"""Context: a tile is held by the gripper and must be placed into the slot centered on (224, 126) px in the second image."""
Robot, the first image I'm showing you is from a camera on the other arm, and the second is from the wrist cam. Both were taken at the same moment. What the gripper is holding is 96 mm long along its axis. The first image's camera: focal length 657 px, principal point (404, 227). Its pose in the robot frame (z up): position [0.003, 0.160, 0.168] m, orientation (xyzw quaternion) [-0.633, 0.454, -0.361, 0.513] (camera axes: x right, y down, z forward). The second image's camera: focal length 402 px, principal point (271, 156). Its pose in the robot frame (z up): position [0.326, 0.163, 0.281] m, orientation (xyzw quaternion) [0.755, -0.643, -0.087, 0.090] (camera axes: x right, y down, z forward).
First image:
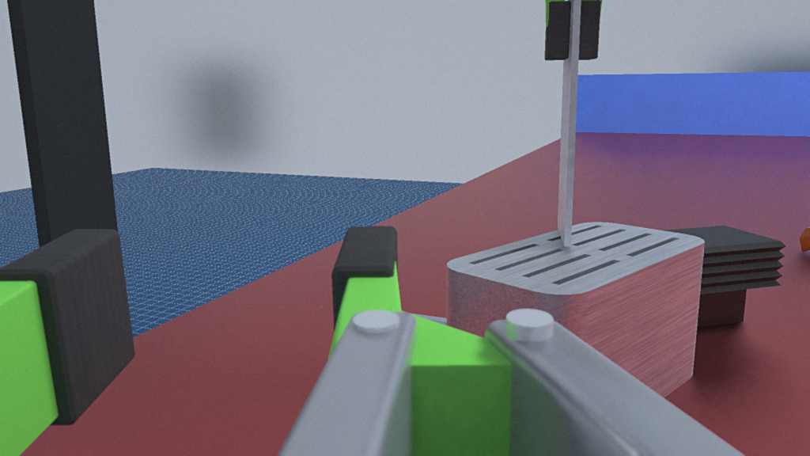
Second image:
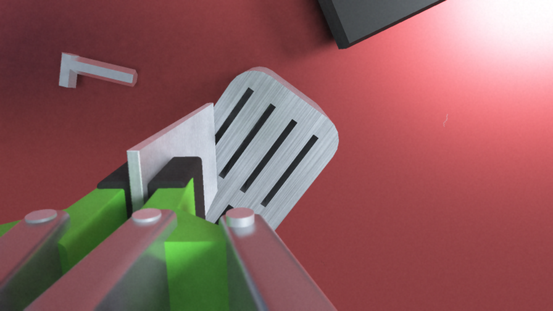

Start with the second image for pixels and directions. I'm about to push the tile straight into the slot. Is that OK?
Not yet. Roll the tile 37° clockwise, as seen from its tail end. Move the tile 5.7 mm right and 9.6 mm toward the top of the picture. Then slide it straight in.

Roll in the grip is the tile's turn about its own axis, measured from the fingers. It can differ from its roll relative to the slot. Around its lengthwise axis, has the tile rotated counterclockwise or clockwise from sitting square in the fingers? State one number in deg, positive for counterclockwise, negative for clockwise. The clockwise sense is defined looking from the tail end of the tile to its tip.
0
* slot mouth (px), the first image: (575, 232)
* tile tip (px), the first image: (563, 236)
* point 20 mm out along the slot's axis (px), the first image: (577, 187)
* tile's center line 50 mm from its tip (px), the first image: (568, 116)
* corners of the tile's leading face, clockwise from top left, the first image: (557, 226), (563, 227), (570, 247), (564, 247)
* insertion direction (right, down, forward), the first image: [0.01, 0.98, 0.21]
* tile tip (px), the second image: (212, 147)
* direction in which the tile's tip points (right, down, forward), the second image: [0.02, -0.23, 0.97]
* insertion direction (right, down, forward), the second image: [0.02, -0.25, 0.97]
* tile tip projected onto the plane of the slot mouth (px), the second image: (212, 147)
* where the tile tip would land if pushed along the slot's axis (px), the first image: (563, 237)

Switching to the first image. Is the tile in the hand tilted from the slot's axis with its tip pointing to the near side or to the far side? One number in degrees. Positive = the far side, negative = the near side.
-1
